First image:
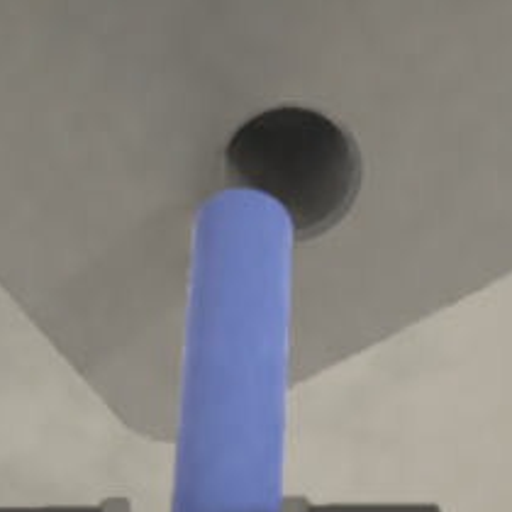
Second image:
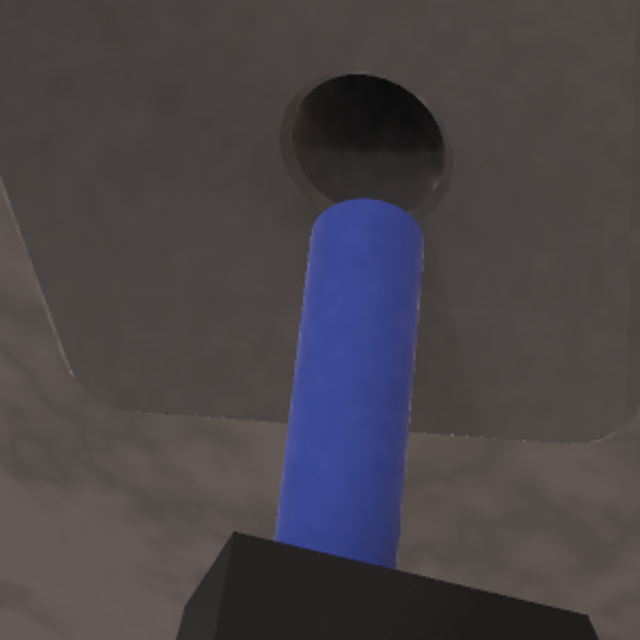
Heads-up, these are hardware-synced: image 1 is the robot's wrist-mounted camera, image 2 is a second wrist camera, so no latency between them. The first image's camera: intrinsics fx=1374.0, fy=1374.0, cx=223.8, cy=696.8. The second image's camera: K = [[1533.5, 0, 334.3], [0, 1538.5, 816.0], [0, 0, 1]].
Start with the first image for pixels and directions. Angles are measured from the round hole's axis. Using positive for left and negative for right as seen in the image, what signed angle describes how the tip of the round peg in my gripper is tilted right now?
-5°
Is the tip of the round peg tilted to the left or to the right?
The tip is tilted to the right.
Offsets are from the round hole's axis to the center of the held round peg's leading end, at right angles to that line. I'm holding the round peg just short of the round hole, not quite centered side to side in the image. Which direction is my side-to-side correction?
Rightward.
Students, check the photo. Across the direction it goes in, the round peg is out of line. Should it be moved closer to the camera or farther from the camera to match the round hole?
Closer
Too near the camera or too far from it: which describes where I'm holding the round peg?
Too far from it.
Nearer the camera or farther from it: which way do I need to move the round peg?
Nearer the camera.
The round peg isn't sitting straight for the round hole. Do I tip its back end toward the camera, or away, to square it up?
Toward
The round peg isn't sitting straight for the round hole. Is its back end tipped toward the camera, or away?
Away
